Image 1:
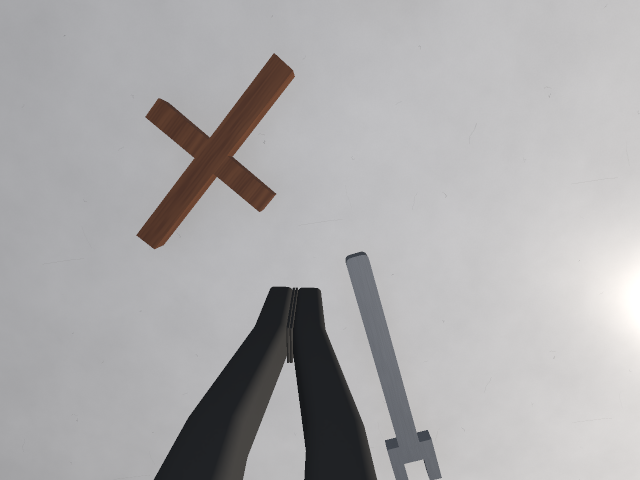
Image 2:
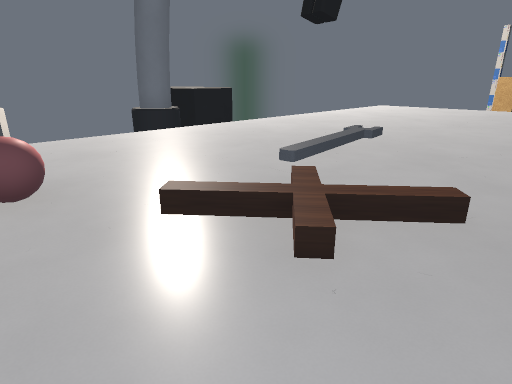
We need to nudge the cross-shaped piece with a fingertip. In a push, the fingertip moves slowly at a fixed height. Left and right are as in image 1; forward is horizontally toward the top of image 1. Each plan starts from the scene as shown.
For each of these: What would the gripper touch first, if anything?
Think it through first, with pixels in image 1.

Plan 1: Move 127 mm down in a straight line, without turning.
Path of the gripper's tip: [295, 303] to [308, 243]
Height above the table: 110 mm to -16 mm
After 109 mm, a finger hits the table at [308, 257].
Answer: The table

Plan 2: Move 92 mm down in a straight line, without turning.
Path of the gripper's tip: [295, 303] to [306, 253]
Height above the table: 110 mm to 18 mm
Nothing is in the way.
Answer: Nothing

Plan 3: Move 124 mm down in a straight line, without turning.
Path of the gripper's tip: [295, 303] to [308, 244]
Height above the table: 110 mm to -14 mm
After 109 mm, a finger hits the table at [308, 257].
Answer: The table
